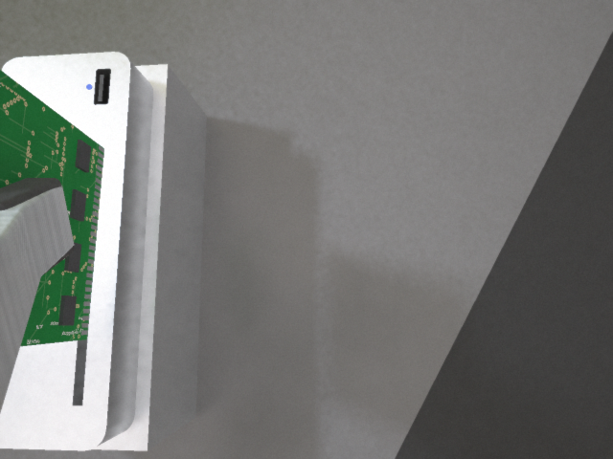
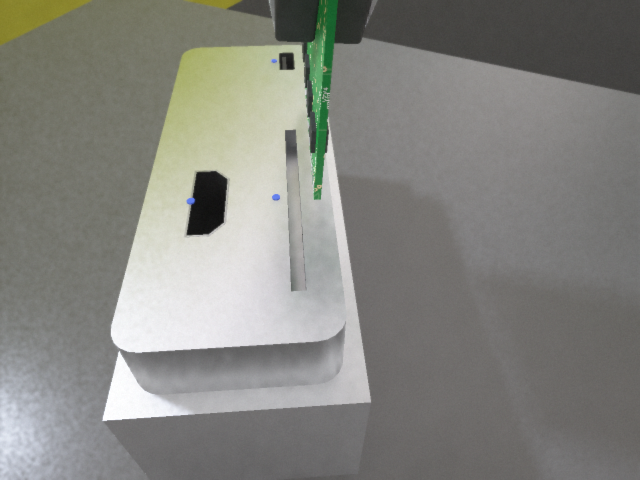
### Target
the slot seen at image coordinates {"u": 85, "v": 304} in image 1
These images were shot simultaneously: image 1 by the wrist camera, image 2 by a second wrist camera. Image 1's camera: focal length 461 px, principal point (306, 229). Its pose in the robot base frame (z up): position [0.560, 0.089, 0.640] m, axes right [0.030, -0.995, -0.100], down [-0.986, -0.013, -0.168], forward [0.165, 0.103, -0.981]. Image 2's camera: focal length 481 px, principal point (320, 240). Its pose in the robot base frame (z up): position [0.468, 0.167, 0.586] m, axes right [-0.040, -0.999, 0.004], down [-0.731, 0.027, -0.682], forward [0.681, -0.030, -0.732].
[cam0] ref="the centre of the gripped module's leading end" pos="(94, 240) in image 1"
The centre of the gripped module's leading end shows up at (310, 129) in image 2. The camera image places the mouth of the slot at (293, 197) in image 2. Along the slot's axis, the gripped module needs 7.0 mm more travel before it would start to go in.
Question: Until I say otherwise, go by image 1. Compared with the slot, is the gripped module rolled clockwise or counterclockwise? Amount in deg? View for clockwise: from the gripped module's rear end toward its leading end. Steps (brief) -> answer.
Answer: Across its leading end, its midline runs from (85, 336) to (102, 151)
Matched to the slot, that would run from (86, 336) to (101, 151)
So it's rolled about 1° clockwise
Answer: Clockwise, 1°

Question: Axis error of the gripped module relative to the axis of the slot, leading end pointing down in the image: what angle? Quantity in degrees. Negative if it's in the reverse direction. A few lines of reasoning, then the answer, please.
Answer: Leading end at (94, 240)
10 mm back along its center line: (76, 234)
If it were straight, that would be at (74, 235)
The difference has a component of 0.8 px up in the image
At about 3.66 px/mm, that's 0.8 / 3.66 = 0.2 mm
Its rear end leans asin(0.2 / 10) = 1° that way, so its leading end points down in the image
Answer: 1

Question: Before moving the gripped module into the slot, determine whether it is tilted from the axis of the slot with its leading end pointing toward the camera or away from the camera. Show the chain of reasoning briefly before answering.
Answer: If it were straight, the gripped module would be seen about 31° from end-on
It's seen about 28° from end-on
Its rear end leans 31 - 28 = 3° toward the camera, so its leading end points away from the camera
Answer: Away

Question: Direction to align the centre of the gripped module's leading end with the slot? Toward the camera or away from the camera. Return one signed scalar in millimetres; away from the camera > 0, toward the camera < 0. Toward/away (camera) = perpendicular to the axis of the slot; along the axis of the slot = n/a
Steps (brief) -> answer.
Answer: Image 1: leading end at (94, 240), slot at (85, 304)
Image 2: leading end at (310, 129), slot at (293, 197)
Let g be the gap along the axis, d the offset away from image 1's camera, and s the offset downward in image 1
s ≈ -19.3 mm
In image 1 it looks -0.8 mm out along the axis: 0.52 g + 0.85 d + 0.1 s = -0.8
In image 2 it looks 17.8 mm out along the axis: 0.74 g + 0.09 d - 0.66 s = 17.8
Solving: g = 7.2 mm, d = -3.1 mm
Answer: 3.1
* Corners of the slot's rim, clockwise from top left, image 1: (87, 210), (97, 210), (82, 405), (72, 405)
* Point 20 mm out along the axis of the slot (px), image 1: (41, 304)
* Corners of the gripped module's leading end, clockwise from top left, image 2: (303, 78), (309, 78), (320, 197), (313, 197)
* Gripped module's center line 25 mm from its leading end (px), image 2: (316, 35)
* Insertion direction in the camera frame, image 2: [0.00, 0.68, 0.73]
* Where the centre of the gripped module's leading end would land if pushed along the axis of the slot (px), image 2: (311, 151)
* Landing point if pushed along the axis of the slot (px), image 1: (106, 243)

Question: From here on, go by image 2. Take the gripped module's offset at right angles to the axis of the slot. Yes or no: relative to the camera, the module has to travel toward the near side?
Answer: Yes
